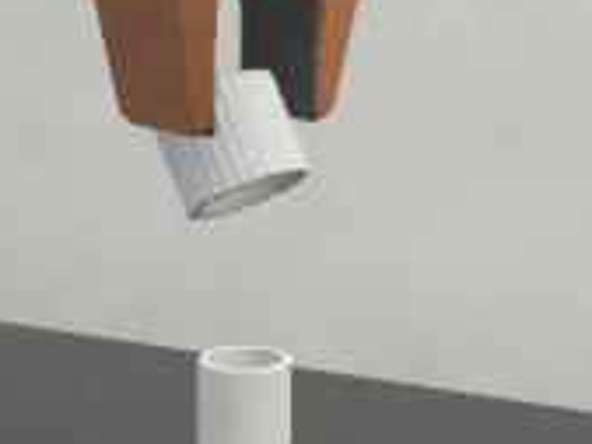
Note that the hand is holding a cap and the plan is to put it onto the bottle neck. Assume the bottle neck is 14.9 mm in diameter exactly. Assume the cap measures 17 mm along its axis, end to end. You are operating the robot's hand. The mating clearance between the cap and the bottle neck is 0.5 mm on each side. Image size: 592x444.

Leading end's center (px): [248, 194]
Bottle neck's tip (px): [244, 358]
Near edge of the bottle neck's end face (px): [244, 371]
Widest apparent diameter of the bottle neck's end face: 93 px
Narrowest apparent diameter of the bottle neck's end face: 26 px
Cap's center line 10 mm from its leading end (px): [226, 137]
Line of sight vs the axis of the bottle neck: 73 degrees
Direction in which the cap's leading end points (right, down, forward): [0.38, 0.92, -0.11]
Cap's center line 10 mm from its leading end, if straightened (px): [249, 133]
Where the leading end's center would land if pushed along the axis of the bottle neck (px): [246, 352]
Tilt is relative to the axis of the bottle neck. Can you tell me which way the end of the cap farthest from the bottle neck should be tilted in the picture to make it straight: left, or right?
Right
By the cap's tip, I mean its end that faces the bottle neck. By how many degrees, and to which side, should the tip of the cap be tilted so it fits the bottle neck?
22° to the left
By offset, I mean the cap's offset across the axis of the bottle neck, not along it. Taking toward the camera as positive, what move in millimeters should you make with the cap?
3.1 mm
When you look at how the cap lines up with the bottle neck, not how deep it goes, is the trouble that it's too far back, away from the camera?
Yes
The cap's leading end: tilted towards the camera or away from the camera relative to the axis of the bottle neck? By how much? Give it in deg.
Towards, 25 degrees
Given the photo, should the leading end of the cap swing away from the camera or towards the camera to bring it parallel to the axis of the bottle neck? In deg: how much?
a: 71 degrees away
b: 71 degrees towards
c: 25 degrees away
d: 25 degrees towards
c
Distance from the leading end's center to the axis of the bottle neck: 3.1 mm
